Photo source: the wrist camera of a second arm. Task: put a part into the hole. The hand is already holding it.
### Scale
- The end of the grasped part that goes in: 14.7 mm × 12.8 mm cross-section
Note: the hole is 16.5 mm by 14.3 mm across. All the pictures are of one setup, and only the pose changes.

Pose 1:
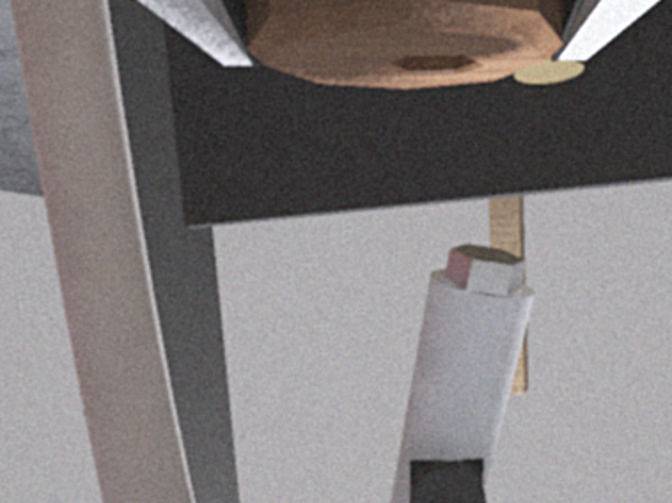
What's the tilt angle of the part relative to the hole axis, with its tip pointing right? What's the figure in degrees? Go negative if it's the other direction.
11
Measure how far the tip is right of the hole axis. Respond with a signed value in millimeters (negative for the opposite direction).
10
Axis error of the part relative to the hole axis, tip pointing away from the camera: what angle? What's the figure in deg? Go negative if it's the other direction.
-10
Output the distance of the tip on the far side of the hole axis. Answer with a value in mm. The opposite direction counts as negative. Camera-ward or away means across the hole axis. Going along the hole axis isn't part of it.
1
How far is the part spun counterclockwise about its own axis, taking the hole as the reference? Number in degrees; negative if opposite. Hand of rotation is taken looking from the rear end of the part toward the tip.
-1
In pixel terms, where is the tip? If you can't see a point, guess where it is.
(488, 254)
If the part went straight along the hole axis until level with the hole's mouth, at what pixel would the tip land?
(490, 65)

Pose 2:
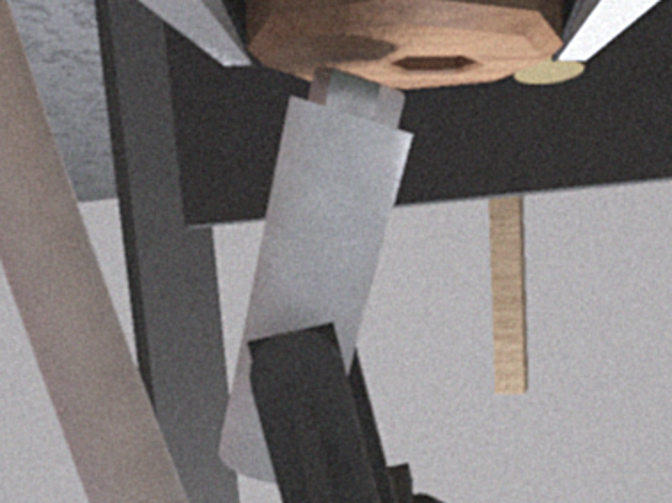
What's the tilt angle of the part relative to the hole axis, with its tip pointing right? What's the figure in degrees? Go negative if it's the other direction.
17
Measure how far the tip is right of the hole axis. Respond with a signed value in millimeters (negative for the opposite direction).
-12
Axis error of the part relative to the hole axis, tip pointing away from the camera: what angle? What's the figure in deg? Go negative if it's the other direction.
-5
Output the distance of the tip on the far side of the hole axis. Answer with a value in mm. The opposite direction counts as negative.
-9
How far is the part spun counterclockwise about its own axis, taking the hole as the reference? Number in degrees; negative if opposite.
0
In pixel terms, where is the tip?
(360, 79)
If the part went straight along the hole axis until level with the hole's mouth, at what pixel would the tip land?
(359, 54)
